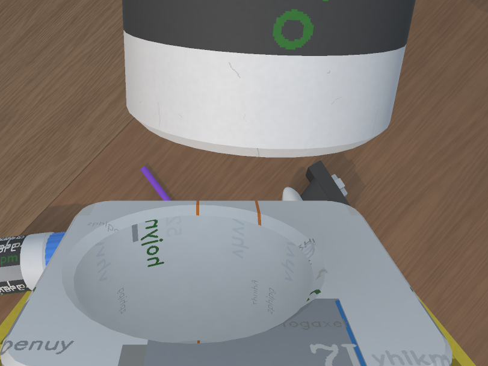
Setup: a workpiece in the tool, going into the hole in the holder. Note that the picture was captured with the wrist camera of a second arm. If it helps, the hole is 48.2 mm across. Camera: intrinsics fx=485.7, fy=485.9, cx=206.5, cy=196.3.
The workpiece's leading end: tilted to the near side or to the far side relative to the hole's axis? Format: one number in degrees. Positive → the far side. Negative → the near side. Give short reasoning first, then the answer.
If it were straight, the workpiece would be seen about 76° from end-on
It's seen about 74° from end-on
Its rear end leans 76 - 74 = 2° to the near side, so its leading end points to the far side
Final answer: +2

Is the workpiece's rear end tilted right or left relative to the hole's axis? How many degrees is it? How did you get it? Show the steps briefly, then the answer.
Leading end at [255, 115]
10 mm back along its center line: [259, 58]
If it were straight, that would be at [257, 57]
The difference has a component of 2.1 px right
At about 5.88 px/mm, that's 2.1 / 5.88 = 0.4 mm
Its rear end leans asin(0.4 / 10) = 2° that way, so its leading end points left
Final answer: right, 2 degrees

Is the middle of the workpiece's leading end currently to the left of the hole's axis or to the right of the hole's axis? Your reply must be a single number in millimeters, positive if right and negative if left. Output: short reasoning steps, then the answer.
Leading end at [255, 115], hole at [194, 257]
Gap along the axis ≈ 29.6 mm
Pushed straight in, it lands at [249, 258]
Its miss has a component of 55.2 px right
Scale that way ≈ 4.91 px/mm
Offset = 55.2 / 4.91 = 11.2 mm
Final answer: +11.2
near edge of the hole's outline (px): [185, 334]
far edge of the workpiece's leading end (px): [250, 88]
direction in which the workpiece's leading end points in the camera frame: [-0.03, 0.90, 0.44]
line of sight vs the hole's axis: 60 degrees
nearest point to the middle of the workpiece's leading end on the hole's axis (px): [192, 114]
